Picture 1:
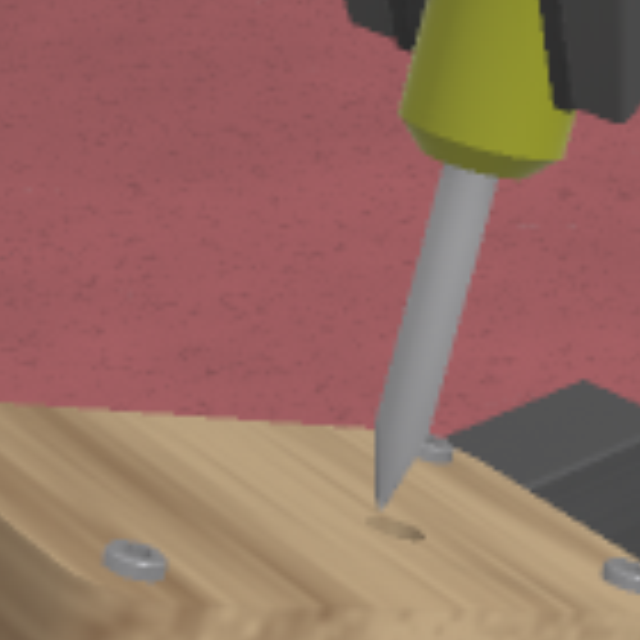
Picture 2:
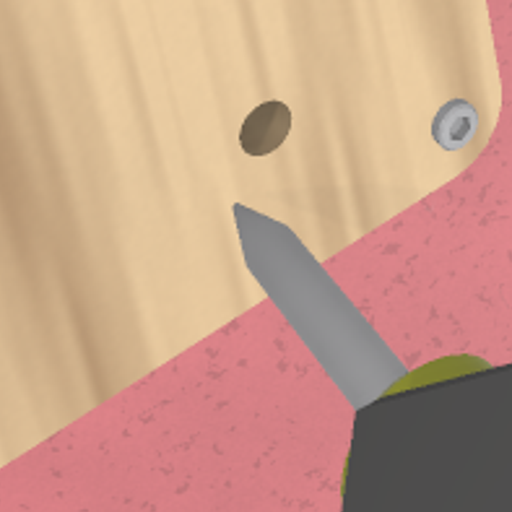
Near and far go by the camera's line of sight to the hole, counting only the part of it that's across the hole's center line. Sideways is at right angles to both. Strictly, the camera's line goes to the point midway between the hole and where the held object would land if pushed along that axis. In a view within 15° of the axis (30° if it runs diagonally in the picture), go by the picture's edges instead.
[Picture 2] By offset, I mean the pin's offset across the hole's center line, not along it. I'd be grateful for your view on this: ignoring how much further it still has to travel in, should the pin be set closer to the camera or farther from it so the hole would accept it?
closer
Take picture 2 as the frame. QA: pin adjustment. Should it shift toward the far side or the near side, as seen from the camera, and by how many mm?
Near side, 1 mm
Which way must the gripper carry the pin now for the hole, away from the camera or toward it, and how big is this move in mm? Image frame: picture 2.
Toward the camera, 1 mm.
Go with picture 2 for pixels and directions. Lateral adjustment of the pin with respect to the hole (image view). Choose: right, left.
Right
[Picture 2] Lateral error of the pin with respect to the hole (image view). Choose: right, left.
Left
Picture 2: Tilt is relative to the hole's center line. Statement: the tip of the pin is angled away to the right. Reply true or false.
true
